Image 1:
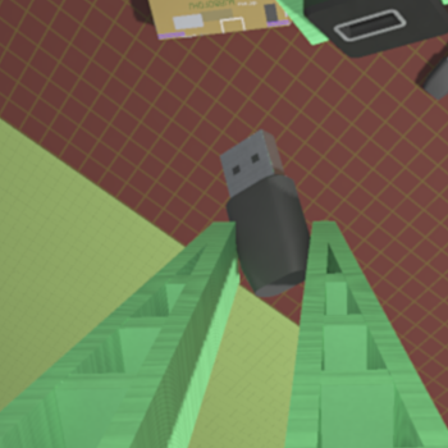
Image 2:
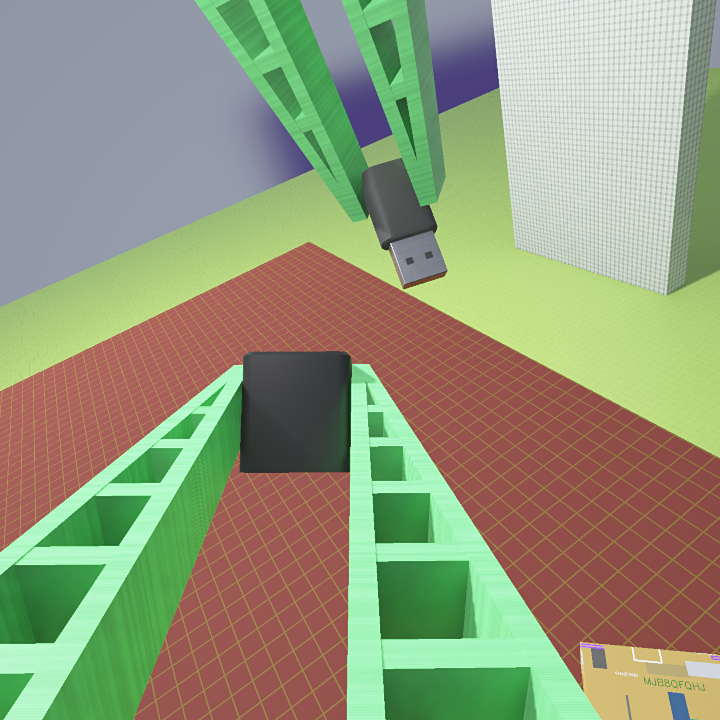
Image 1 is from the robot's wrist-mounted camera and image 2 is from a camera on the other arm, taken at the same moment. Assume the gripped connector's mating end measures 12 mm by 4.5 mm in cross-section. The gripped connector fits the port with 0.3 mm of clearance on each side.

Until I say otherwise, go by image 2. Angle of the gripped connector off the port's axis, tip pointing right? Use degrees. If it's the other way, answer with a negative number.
+18

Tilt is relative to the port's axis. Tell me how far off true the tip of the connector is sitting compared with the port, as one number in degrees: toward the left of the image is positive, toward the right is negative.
-18°
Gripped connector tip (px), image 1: (246, 145)
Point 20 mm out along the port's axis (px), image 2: (310, 283)
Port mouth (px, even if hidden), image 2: (309, 357)
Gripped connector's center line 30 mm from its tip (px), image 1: (280, 269)
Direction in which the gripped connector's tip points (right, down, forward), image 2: [0.32, 0.94, -0.15]
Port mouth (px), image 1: (369, 25)
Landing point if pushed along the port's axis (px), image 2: (427, 357)
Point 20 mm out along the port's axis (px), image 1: (371, 116)
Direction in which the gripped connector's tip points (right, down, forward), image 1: [-0.29, -0.88, 0.38]
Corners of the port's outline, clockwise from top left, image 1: (336, 27), (392, 11), (403, 23), (348, 39)

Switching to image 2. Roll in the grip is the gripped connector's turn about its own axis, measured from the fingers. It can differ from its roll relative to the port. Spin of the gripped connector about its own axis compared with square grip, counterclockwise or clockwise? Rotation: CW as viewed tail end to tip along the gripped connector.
Counterclockwise

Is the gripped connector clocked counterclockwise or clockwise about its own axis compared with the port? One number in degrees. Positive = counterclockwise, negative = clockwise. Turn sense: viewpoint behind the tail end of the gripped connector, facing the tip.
+2

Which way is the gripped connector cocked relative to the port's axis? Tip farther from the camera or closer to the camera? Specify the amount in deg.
Farther, 1 degree

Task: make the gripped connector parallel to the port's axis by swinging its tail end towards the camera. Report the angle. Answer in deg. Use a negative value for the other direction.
-1
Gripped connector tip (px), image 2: (425, 280)
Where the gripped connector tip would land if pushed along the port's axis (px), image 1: (248, 60)
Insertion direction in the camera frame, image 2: [0.00, 0.99, -0.16]

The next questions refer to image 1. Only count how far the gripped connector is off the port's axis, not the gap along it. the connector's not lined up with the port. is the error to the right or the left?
to the left

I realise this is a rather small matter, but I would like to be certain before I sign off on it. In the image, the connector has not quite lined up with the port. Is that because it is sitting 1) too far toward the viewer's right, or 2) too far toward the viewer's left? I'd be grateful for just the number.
2
